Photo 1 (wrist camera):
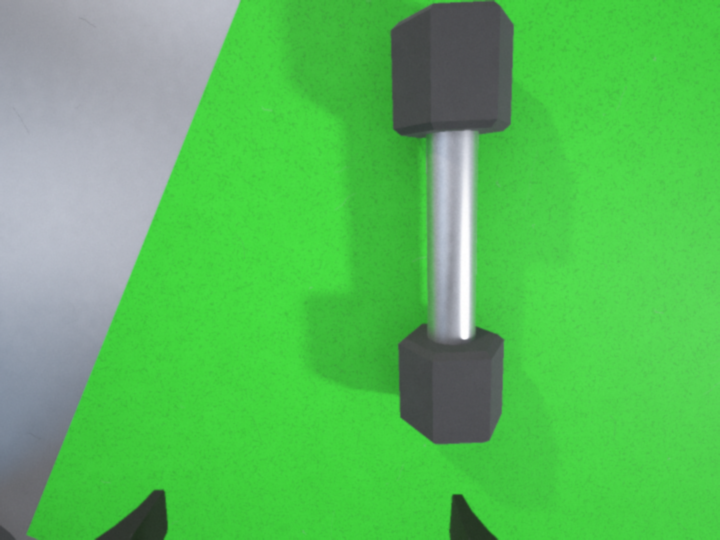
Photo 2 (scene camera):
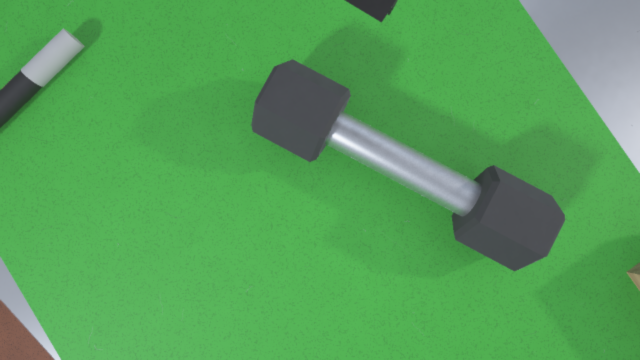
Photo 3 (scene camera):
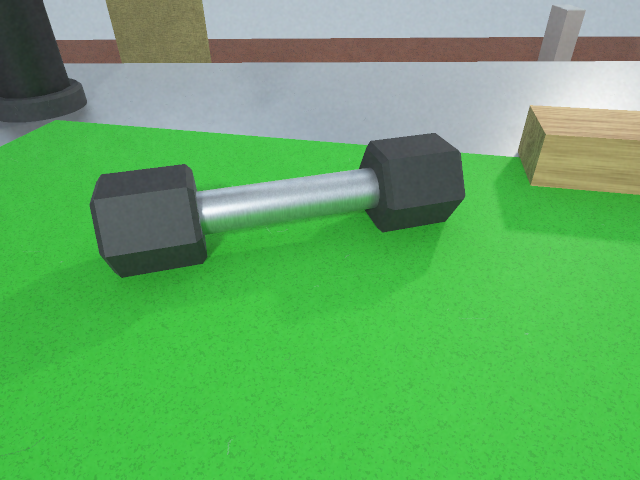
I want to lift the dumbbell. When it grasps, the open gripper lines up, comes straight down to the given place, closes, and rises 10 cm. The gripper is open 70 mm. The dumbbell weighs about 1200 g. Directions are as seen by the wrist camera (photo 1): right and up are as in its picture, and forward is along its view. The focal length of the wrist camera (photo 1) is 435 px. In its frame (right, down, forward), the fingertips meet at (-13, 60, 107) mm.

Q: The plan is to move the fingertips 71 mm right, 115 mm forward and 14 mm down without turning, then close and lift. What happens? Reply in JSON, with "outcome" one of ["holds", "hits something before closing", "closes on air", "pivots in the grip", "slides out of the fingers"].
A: {"outcome": "slides out of the fingers"}

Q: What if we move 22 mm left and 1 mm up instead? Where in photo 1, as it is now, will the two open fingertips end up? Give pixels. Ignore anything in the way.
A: (75, 503) and (359, 507)

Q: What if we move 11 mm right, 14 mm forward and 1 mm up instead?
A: (229, 480) and (479, 483)

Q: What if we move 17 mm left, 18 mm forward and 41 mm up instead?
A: (134, 330) and (378, 335)

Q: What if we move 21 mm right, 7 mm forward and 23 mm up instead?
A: (259, 408) and (524, 412)

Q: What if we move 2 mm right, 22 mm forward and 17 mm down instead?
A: (207, 523) and (441, 526)
